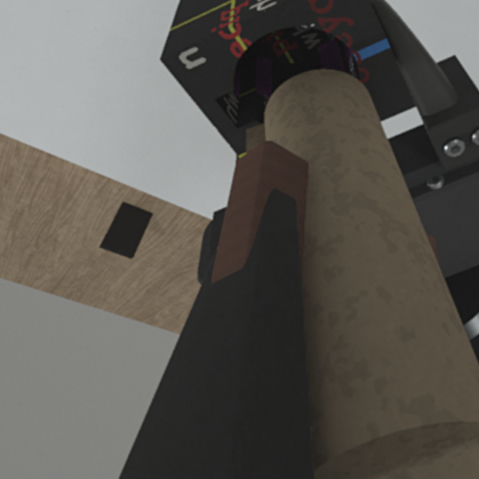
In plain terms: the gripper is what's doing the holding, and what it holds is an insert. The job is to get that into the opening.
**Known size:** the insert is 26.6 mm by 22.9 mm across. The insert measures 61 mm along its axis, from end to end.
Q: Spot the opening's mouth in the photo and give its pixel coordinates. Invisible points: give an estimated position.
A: [297, 82]
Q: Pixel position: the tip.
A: [319, 115]
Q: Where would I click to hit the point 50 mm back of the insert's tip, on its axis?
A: [377, 363]
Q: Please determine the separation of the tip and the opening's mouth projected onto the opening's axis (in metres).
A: 0.003 m
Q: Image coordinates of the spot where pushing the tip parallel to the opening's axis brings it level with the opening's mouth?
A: [318, 106]
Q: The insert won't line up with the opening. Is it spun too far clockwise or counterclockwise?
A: It's spun 7° too far clockwise.
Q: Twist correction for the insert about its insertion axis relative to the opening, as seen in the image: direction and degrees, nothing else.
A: counterclockwise 7°
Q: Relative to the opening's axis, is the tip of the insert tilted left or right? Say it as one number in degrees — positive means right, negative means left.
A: -2
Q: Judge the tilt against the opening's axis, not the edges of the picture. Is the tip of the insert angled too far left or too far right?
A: Too far left
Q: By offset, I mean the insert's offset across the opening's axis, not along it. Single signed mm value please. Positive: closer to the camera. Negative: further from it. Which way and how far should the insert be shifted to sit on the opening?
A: 7
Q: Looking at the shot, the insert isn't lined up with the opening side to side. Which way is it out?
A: Right
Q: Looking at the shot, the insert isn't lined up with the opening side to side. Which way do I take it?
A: Left
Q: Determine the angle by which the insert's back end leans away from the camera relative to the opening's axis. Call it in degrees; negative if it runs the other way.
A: -1
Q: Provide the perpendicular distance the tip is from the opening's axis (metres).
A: 0.008 m
